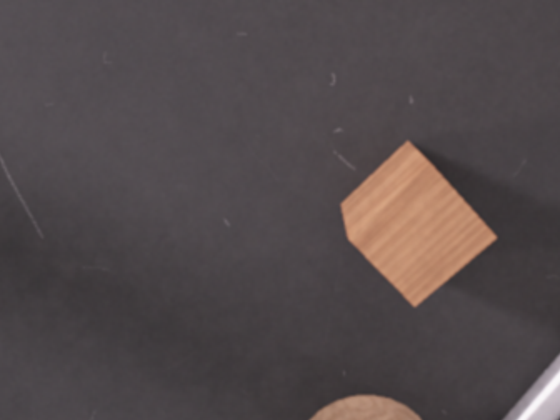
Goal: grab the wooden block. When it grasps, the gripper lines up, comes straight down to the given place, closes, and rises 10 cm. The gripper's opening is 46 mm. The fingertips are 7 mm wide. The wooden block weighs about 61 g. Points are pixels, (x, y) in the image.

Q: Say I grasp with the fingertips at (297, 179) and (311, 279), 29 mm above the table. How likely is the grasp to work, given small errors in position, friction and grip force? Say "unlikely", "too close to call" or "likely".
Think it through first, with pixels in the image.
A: Way in: clear.
Between the pads: nothing. They close 14 mm to the side of it.
Answer: unlikely
